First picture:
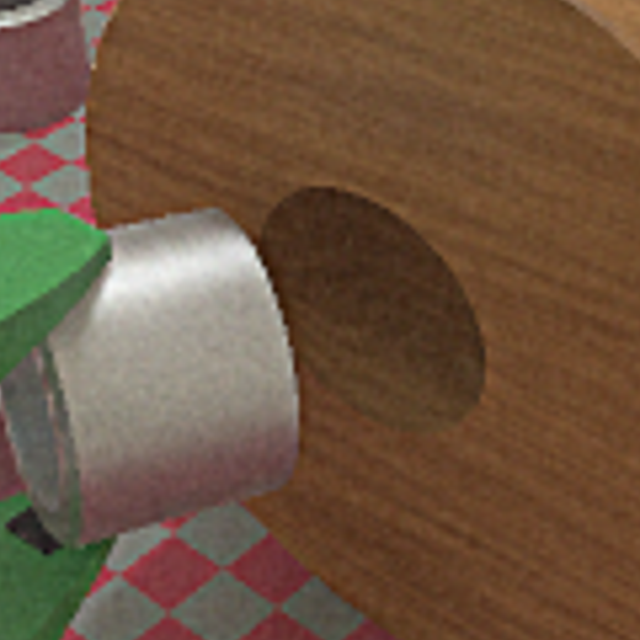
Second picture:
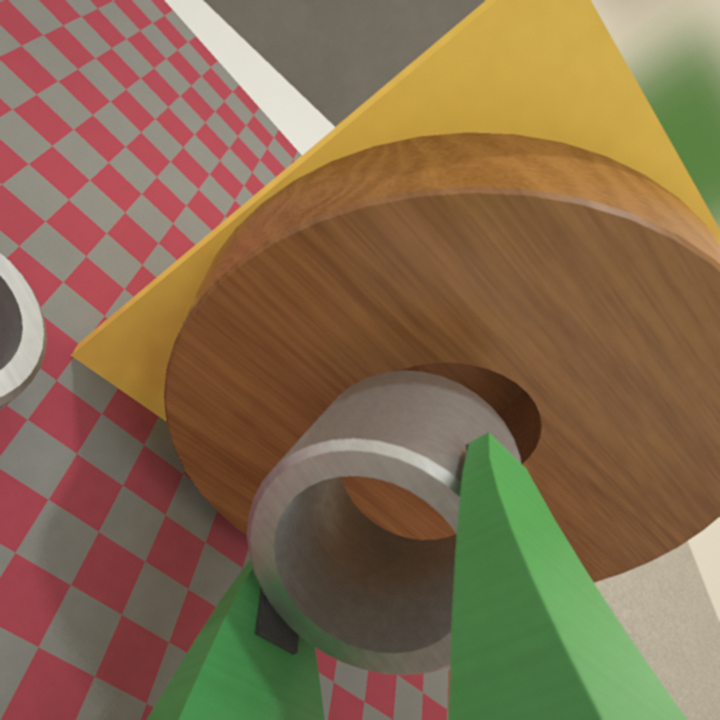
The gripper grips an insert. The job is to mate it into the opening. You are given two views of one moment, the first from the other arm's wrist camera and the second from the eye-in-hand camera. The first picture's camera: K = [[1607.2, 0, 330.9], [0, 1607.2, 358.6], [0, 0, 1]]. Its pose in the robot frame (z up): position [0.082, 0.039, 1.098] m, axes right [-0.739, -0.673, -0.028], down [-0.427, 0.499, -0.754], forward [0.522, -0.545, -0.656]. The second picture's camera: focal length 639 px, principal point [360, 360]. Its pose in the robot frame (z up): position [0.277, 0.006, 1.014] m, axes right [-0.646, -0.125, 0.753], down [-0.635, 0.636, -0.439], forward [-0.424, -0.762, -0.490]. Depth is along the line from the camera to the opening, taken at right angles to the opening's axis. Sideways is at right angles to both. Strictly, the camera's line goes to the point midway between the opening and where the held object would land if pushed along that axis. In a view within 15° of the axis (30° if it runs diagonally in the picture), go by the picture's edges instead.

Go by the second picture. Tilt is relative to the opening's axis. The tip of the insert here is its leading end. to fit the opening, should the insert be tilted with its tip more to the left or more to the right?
left

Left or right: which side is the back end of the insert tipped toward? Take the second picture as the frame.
Left

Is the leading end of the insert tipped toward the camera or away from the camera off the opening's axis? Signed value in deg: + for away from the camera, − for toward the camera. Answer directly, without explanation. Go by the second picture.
+24

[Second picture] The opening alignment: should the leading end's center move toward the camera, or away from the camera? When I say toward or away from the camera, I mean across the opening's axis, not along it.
away

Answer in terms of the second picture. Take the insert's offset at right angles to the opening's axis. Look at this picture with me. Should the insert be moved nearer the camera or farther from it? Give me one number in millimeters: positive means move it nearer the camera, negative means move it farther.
-7.5 mm
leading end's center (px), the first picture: [239, 350]
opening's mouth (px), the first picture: [367, 314]
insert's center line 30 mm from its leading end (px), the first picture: [26, 402]
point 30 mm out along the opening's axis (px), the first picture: [225, 432]
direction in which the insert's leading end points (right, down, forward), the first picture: [0.90, -0.23, 0.36]
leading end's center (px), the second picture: [413, 470]
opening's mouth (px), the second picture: [444, 432]
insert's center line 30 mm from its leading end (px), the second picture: [368, 566]
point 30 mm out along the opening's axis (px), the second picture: [446, 559]
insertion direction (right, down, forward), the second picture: [0.09, -0.67, 0.73]
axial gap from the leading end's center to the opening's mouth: 16.3 mm
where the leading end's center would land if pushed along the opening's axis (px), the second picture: [415, 407]
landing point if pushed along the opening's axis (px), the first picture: [314, 290]

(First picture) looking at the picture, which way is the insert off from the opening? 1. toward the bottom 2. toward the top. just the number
2
